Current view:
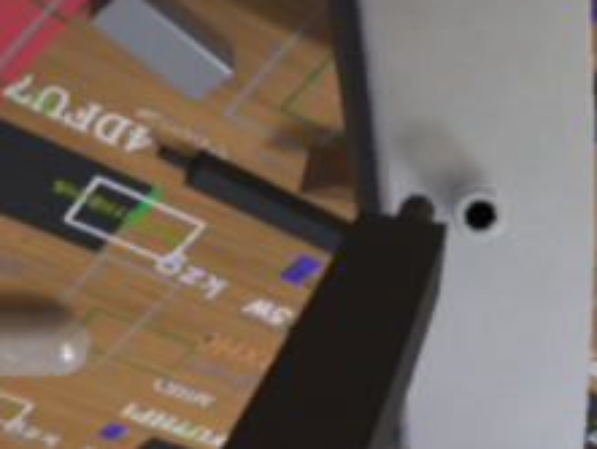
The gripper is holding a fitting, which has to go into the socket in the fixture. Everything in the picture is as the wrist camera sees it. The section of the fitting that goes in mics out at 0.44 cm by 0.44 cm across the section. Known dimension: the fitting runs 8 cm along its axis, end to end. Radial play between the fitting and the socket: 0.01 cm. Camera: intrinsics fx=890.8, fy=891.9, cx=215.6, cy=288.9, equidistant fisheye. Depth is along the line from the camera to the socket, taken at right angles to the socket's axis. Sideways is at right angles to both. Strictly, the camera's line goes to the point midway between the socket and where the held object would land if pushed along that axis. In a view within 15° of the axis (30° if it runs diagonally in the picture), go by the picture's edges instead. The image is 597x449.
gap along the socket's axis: 6.8 mm
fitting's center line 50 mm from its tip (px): (314,445)
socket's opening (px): (480,215)
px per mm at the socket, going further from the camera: 6.5
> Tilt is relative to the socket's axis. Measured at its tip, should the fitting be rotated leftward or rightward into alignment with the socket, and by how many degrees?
Leftward, 16°
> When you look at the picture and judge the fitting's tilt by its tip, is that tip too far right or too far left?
The tip is too far right.
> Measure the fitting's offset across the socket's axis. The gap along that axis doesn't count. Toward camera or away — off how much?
7.3 mm toward the camera.
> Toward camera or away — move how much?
7.3 mm away from the camera.
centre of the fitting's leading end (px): (418,209)
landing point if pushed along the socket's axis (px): (412,191)
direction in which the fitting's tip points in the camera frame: [0.36, -0.47, 0.81]
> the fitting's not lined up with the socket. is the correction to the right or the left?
to the right
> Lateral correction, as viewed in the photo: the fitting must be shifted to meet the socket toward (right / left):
Right
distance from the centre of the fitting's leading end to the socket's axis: 10.5 mm
